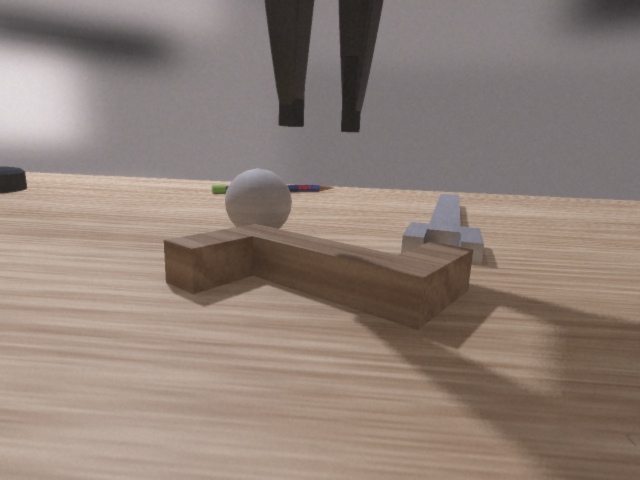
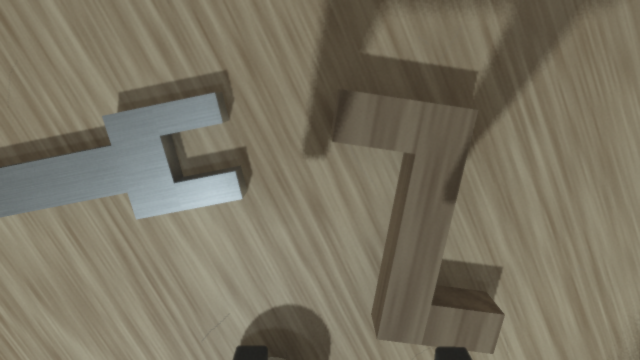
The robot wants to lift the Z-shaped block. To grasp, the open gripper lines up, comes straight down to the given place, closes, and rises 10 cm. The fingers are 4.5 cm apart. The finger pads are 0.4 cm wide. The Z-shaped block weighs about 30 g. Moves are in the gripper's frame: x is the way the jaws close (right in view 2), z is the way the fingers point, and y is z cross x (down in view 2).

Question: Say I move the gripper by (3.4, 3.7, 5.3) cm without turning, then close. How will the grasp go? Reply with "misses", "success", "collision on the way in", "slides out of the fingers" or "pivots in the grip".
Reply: collision on the way in

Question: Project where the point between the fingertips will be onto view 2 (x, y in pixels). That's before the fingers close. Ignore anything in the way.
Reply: (416, 346)

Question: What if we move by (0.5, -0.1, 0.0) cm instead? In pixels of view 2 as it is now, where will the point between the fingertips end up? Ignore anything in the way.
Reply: (370, 355)

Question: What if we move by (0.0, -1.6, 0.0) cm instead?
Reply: (353, 305)

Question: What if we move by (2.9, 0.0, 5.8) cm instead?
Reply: (408, 261)

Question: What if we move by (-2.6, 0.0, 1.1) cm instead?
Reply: (261, 330)

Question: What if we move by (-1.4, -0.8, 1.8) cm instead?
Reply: (302, 294)
